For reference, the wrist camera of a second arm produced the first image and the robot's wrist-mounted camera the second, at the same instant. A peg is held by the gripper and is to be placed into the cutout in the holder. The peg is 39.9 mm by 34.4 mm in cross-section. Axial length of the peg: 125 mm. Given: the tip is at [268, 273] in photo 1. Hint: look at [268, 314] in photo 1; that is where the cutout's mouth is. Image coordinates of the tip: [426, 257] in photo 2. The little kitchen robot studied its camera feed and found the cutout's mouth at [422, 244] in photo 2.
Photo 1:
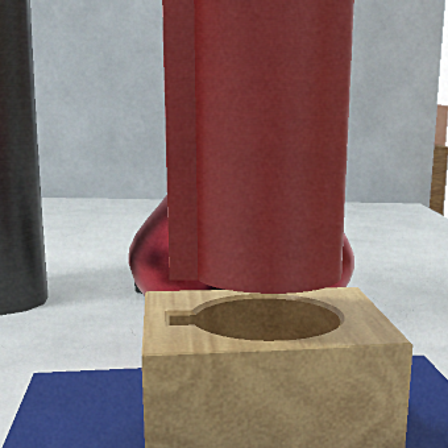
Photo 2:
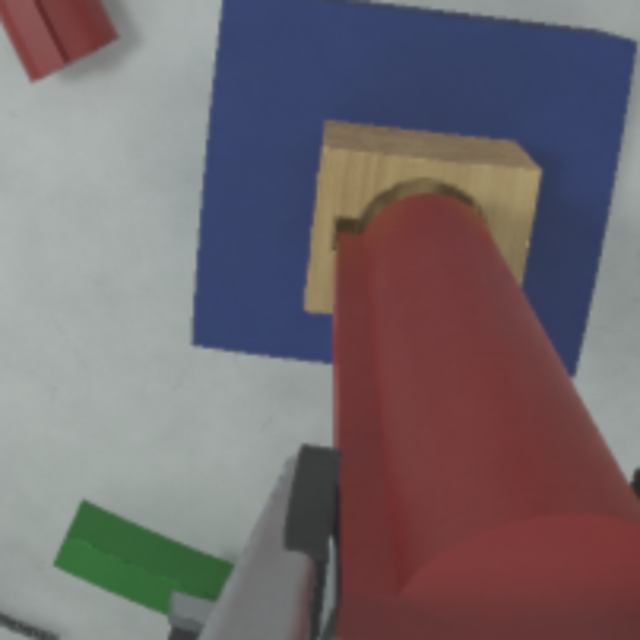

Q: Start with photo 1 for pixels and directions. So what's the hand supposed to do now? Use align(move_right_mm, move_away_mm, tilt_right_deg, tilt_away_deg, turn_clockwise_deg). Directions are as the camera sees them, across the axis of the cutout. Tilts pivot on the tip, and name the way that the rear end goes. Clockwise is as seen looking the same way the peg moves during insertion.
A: align(0.0, 0.0, 0, 0, 0)

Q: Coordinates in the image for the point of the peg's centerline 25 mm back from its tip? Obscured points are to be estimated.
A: [270, 166]

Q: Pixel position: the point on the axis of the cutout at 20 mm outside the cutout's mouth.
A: [269, 232]

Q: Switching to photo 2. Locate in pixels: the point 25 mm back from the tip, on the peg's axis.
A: [437, 297]

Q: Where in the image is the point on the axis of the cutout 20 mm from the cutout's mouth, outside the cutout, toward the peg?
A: [430, 272]

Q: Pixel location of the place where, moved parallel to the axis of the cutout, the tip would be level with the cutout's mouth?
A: [422, 243]

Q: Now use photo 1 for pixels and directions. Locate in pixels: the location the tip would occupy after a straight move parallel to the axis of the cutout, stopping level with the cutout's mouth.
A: [268, 314]
